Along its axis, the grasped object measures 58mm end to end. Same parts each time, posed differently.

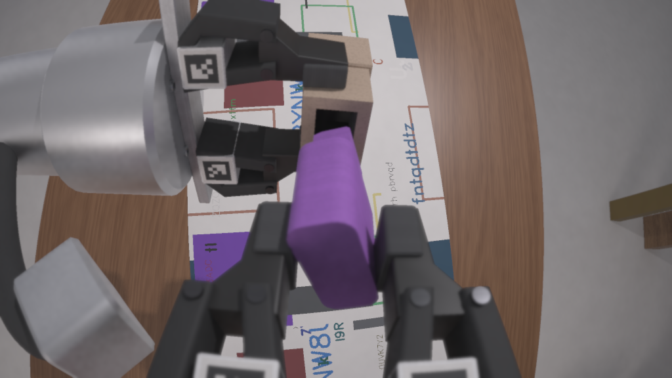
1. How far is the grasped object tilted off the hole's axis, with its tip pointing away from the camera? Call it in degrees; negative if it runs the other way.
5
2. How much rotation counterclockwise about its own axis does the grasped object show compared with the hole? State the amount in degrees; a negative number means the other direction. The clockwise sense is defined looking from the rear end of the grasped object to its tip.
20
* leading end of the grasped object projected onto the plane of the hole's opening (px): (339, 137)

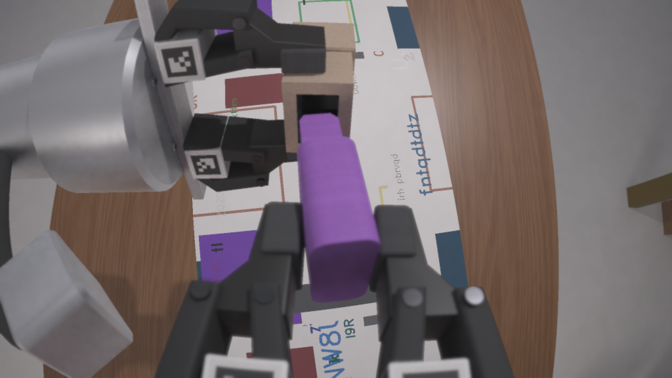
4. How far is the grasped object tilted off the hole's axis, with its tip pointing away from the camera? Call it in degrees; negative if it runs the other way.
-5
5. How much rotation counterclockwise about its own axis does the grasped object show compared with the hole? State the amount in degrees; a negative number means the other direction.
0
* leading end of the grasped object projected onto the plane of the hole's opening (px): (317, 120)
